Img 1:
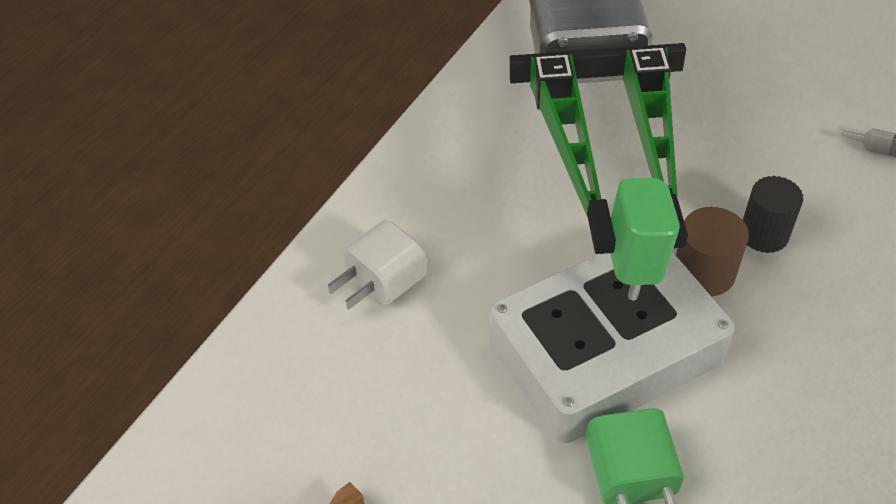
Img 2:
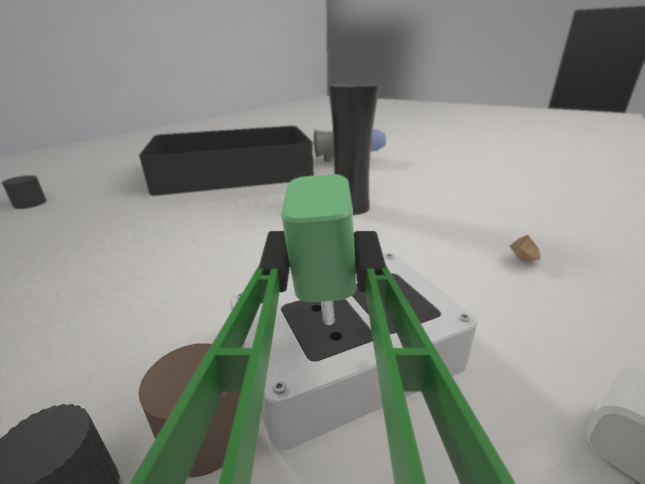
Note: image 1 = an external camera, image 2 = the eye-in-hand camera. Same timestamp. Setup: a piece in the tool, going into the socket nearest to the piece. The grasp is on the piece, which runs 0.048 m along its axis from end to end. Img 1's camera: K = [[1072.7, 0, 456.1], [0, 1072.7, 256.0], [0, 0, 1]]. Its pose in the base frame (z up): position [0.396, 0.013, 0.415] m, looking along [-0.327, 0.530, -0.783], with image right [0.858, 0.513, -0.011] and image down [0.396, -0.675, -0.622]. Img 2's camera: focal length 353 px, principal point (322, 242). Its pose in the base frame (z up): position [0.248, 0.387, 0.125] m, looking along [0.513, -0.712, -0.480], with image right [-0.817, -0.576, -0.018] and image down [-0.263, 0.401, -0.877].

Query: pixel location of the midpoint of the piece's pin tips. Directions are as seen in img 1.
(628, 280)
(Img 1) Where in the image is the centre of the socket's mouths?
(629, 299)
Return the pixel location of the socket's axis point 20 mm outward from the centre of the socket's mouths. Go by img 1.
(634, 272)
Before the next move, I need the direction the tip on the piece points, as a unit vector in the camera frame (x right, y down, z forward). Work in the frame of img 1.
[-0.06, 0.67, 0.74]
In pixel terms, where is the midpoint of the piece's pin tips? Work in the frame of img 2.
(328, 304)
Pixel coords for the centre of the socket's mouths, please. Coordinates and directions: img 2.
(325, 321)
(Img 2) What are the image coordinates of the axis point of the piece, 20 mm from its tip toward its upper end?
(324, 263)
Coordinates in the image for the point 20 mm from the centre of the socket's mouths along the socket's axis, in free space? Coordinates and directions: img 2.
(325, 281)
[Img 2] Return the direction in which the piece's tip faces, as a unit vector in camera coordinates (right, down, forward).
[0.09, 0.84, 0.53]
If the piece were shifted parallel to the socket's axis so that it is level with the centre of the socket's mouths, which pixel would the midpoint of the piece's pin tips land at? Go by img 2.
(329, 325)
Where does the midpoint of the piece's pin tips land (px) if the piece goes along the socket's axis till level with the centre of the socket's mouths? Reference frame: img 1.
(625, 295)
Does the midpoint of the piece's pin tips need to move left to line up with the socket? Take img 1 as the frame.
no
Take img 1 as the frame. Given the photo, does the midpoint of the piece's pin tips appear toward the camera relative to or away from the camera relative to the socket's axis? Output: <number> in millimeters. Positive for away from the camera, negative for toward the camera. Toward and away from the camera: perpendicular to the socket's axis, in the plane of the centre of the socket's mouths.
2
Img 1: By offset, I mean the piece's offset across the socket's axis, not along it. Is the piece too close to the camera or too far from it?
Too far
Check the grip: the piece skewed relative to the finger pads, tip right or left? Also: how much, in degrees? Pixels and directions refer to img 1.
left, 5.2°
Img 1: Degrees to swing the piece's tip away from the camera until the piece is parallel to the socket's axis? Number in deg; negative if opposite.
4.8
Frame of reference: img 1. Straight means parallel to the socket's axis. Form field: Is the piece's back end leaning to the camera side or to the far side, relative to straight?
The back end leans 4.8° to the far side.
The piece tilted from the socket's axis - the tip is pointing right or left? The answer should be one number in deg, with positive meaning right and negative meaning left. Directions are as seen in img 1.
-2.8
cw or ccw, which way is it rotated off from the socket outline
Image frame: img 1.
cw
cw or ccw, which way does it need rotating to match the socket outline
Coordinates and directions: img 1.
ccw
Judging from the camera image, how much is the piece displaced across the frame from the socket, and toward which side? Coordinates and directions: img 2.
1 mm toward the right
